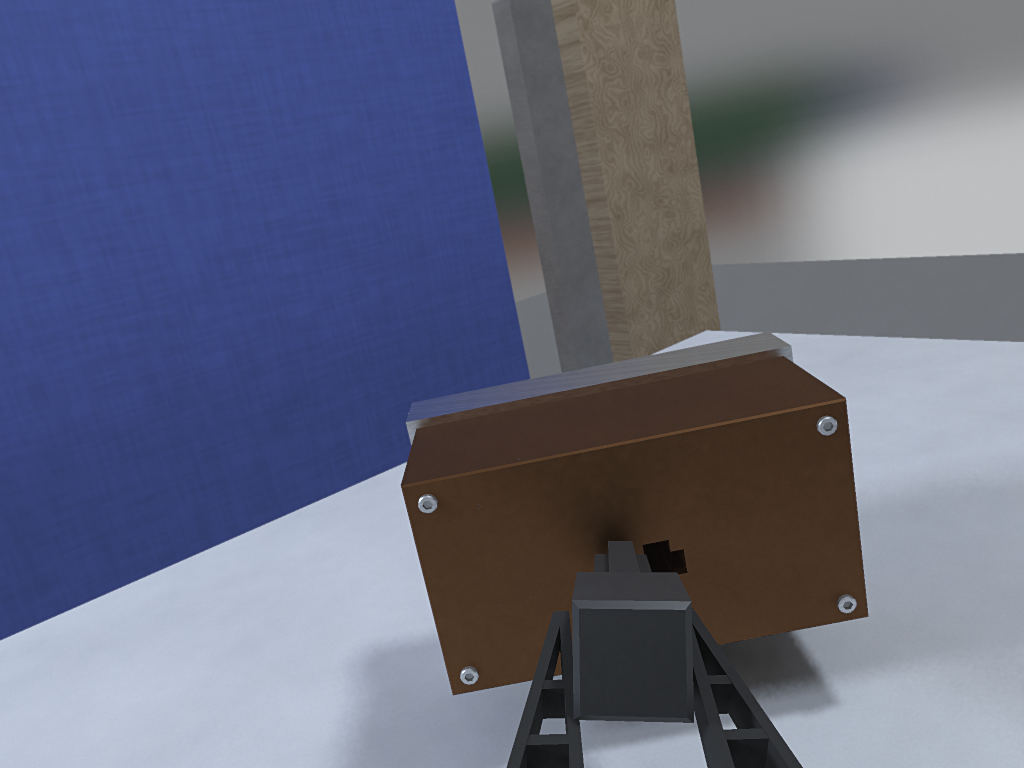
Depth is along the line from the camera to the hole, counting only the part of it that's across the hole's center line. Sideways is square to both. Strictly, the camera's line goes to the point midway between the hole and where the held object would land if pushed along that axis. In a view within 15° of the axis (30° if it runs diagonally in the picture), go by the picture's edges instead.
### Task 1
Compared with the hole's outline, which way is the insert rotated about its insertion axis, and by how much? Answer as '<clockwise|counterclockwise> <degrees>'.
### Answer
clockwise 10

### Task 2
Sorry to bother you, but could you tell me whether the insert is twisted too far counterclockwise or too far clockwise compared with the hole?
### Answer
Clockwise

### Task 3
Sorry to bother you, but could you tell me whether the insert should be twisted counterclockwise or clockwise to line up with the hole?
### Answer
Counterclockwise

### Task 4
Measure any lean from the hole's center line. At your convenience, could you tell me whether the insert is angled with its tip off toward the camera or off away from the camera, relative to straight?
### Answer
Away

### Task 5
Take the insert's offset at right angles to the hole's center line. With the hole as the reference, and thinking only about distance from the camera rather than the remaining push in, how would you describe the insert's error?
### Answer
Closer to the camera than the target

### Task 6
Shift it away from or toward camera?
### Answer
Away

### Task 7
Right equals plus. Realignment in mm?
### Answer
9 mm

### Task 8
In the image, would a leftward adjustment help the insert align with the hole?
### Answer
No

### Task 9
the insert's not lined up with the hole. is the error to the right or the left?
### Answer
to the left
